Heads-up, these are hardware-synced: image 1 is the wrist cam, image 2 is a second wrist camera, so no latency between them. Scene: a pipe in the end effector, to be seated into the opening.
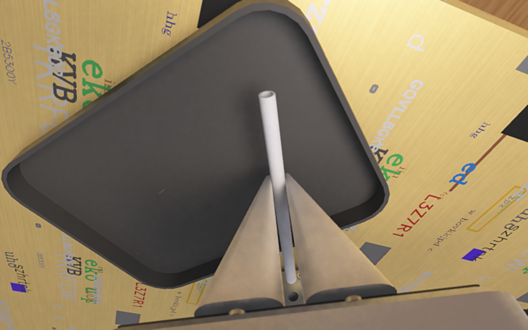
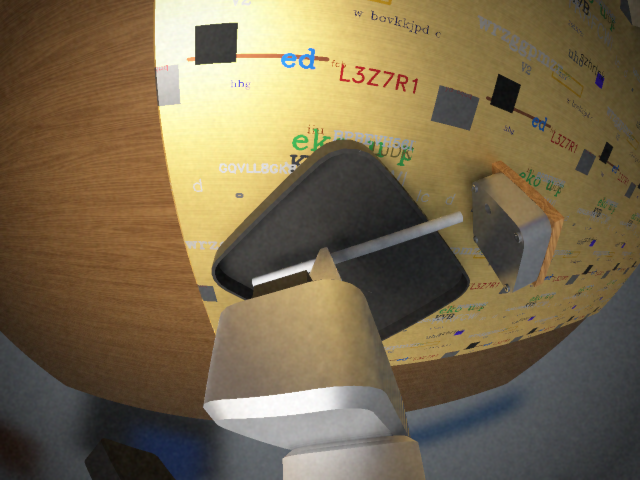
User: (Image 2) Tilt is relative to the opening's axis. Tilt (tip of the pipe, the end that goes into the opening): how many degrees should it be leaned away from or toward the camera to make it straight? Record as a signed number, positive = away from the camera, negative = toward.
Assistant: -2.4°
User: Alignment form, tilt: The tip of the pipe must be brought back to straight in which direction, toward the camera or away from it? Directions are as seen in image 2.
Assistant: The tip must be brought back 2.4° toward the camera.
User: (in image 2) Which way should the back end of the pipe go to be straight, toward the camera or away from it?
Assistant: Away from the camera, by 2.4°.
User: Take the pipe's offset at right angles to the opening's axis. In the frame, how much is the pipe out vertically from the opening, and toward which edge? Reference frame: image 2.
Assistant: 2.2 mm, toward the top edge
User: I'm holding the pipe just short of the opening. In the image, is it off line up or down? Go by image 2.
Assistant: up
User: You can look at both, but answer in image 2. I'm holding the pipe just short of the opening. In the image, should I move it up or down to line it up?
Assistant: down
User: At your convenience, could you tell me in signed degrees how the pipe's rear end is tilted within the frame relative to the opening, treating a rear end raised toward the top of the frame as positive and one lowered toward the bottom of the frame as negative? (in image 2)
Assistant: +2.4°
